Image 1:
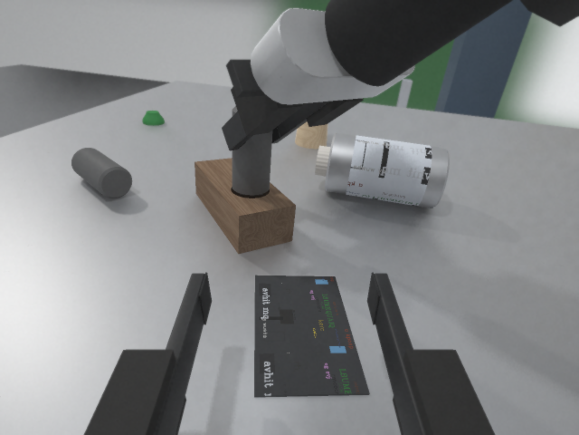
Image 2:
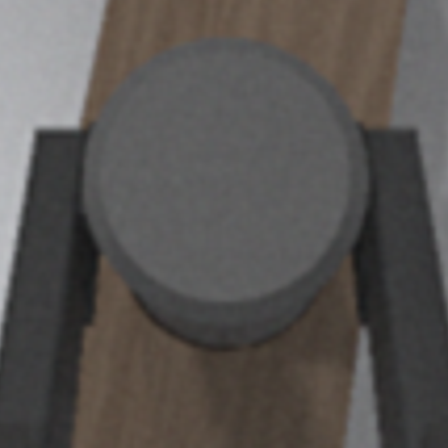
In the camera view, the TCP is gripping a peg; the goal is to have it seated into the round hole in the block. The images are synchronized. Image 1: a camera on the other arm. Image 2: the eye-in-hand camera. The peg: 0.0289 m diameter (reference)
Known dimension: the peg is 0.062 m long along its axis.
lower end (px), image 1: (250, 189)
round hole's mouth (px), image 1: (250, 189)
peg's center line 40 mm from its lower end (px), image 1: (252, 138)
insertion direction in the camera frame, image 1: [-0.08, 0.87, 0.49]
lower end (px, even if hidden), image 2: (227, 239)
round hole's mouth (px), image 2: (224, 241)
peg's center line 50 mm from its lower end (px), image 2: (225, 189)
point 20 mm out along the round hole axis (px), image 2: (224, 224)
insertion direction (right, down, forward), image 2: [0.00, 0.33, 0.94]
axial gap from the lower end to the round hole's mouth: 0 mm
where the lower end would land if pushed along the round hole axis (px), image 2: (227, 240)
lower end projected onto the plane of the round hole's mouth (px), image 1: (250, 189)
